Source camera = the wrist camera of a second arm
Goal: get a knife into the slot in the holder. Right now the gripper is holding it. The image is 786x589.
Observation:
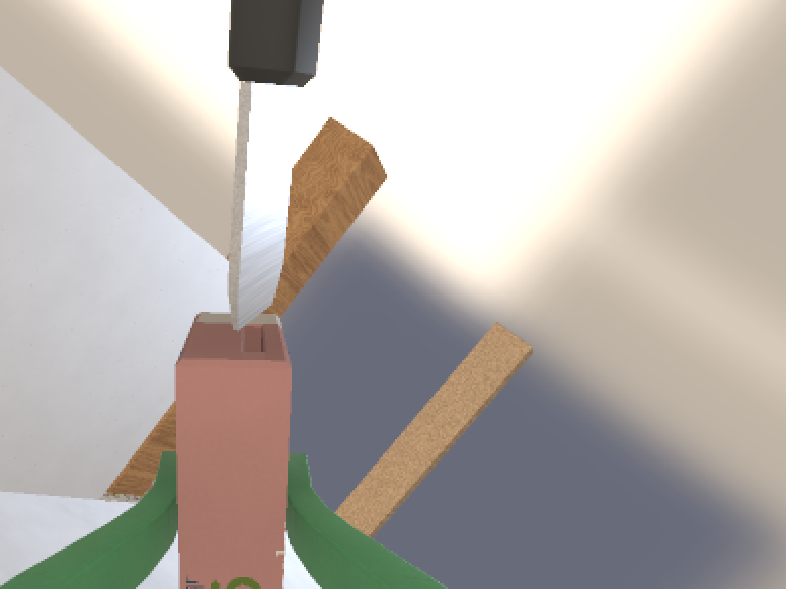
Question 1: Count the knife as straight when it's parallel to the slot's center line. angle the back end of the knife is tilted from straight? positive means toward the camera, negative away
+7.2°
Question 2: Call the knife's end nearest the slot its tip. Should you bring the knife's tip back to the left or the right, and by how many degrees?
The right, 3.3°
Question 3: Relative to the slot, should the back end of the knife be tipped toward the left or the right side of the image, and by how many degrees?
Toward the left side, 3.3 degrees
